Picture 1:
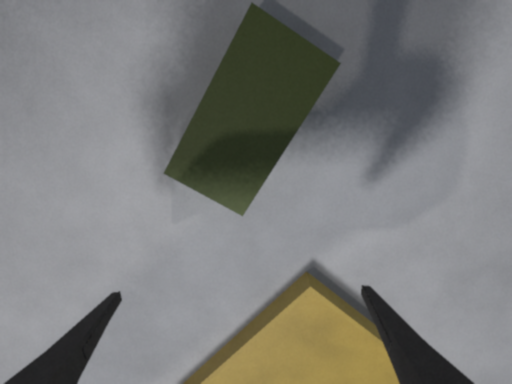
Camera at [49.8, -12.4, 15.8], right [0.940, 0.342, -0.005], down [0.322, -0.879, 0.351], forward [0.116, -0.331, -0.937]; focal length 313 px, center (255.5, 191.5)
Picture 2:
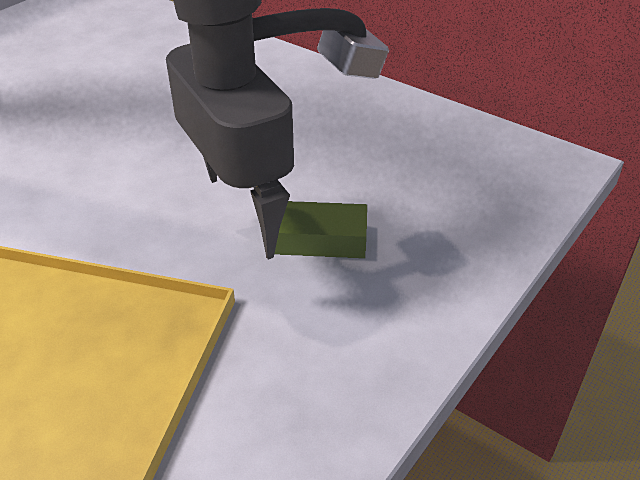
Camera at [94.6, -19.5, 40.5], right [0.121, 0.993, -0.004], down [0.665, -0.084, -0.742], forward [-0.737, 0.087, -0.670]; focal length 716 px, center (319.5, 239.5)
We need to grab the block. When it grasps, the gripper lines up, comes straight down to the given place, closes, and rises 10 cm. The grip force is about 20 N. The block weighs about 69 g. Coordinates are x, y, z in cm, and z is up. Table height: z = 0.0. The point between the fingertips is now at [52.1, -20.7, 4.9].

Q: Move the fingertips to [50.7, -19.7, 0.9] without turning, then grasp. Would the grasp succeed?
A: No.

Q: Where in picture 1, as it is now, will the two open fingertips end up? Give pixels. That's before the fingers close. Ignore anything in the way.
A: [131, 223] and [323, 217]

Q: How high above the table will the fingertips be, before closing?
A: 0.9 cm
